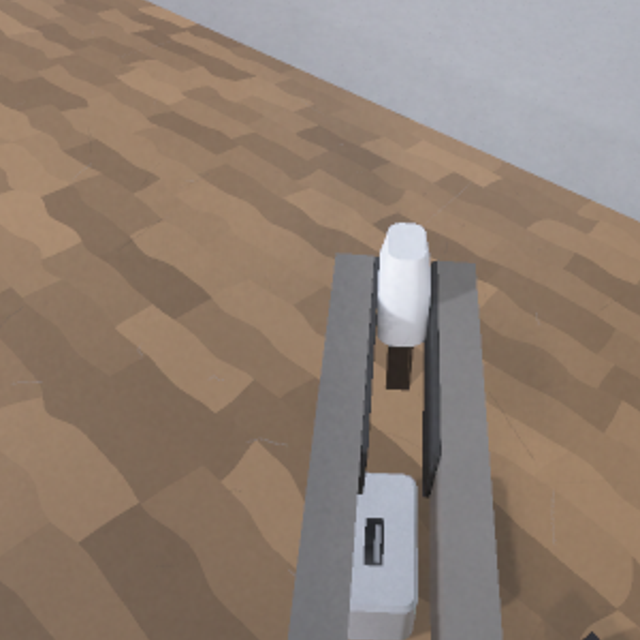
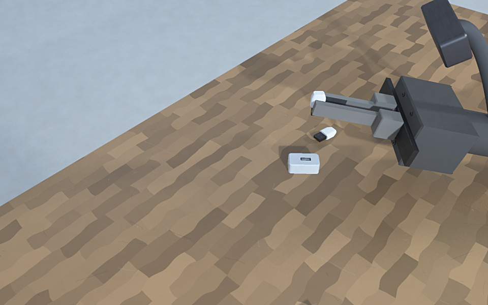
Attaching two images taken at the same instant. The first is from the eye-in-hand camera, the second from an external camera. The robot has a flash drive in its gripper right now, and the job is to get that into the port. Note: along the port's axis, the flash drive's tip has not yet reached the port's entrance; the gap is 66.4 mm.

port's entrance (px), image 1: [374, 541]
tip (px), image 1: [397, 366]
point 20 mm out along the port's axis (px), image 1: [380, 491]
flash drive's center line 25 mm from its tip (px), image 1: [405, 261]
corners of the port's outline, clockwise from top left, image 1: [365, 517], [384, 518], [383, 566], [363, 565]
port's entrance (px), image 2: [305, 159]
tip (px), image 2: [316, 114]
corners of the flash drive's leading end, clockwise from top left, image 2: [310, 113], [321, 113], [321, 115], [310, 115]
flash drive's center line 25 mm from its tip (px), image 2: [318, 96]
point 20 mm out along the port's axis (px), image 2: [307, 146]
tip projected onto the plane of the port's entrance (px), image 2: [310, 159]
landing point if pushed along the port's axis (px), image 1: [374, 561]

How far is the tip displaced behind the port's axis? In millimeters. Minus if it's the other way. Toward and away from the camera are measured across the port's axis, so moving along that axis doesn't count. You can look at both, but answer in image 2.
1.1

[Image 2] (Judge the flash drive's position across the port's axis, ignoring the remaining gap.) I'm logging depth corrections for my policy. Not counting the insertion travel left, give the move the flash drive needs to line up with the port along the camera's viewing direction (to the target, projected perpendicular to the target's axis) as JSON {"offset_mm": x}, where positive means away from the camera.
{"offset_mm": -1.1}

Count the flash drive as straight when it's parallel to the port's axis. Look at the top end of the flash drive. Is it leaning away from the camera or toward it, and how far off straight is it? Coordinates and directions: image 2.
Toward the camera, 2 degrees

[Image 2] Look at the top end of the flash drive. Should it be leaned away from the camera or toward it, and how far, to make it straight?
Away from the camera, 2 degrees

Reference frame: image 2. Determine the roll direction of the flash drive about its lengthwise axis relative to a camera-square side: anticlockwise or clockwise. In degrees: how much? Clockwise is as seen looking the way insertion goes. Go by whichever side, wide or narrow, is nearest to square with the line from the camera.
Unclear from this view: somewhere between 2° clockwise and 33° anticlockwise. I'd look again from closer, or from another side.

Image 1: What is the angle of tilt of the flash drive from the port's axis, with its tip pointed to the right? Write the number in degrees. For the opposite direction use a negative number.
2
